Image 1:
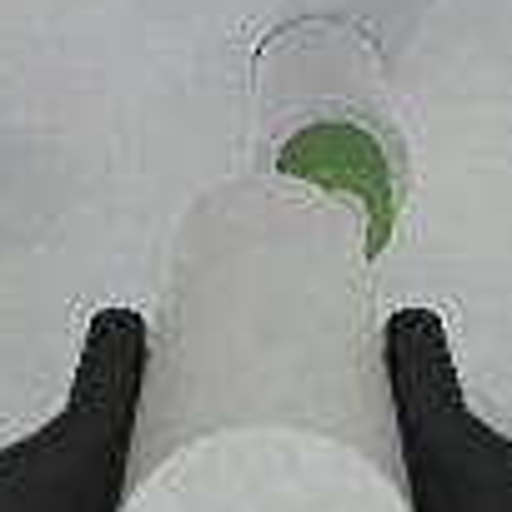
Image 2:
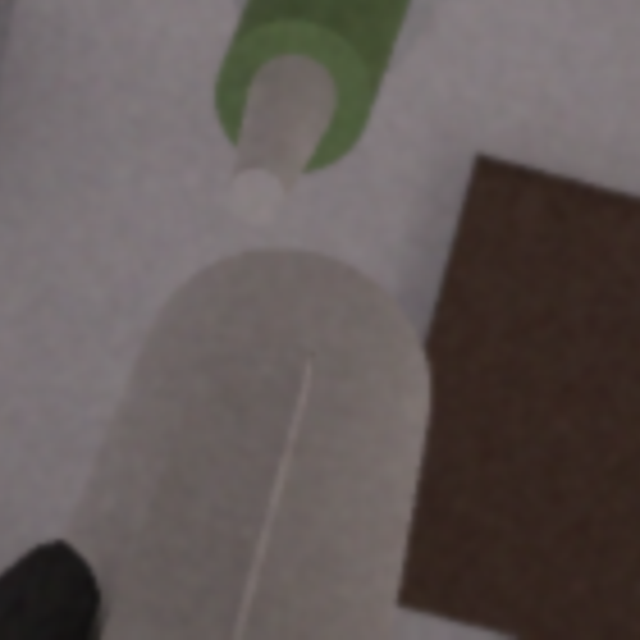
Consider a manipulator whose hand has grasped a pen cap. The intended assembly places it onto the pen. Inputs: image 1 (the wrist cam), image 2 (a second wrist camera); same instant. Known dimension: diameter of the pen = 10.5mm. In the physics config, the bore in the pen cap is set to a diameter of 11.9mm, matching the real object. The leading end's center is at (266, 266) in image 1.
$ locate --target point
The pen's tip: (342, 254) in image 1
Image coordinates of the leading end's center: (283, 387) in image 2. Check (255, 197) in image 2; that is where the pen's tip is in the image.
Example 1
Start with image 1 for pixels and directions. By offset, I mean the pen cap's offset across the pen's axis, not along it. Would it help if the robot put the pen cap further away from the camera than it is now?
Yes
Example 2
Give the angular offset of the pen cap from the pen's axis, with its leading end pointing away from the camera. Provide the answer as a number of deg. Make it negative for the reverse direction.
0
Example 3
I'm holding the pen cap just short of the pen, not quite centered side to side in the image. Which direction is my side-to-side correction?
Rightward.
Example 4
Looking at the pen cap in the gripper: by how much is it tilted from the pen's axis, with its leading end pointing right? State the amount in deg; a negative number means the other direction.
0
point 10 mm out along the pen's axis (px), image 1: (348, 292)
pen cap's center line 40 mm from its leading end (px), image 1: (265, 478)
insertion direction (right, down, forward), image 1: [0.00, -0.23, 0.97]
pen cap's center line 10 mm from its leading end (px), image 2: (239, 536)
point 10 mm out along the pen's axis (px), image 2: (212, 312)
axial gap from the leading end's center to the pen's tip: 8 mm
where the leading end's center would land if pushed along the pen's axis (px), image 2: (310, 294)
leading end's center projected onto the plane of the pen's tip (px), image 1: (266, 239)
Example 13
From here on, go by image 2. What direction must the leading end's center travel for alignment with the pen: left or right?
left
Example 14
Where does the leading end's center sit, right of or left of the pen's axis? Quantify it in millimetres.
right, 4 mm
